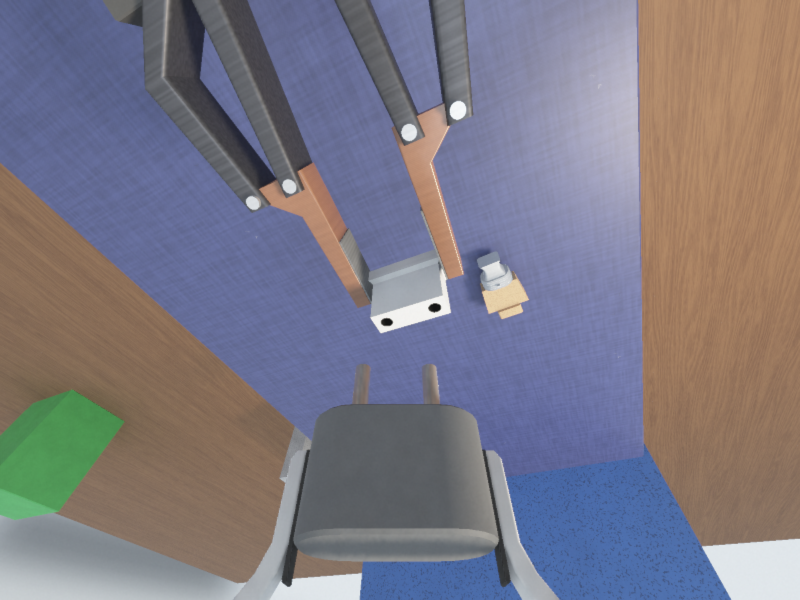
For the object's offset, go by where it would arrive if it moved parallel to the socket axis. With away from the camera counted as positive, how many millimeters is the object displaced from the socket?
-7.7 mm
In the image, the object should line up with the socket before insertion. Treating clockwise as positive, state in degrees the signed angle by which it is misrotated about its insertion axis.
+23°
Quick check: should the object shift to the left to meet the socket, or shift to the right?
It should shift to the right.
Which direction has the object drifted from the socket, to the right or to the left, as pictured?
It has drifted to the left.
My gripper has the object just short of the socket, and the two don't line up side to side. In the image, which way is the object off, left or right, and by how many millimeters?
Left, 5.0 mm
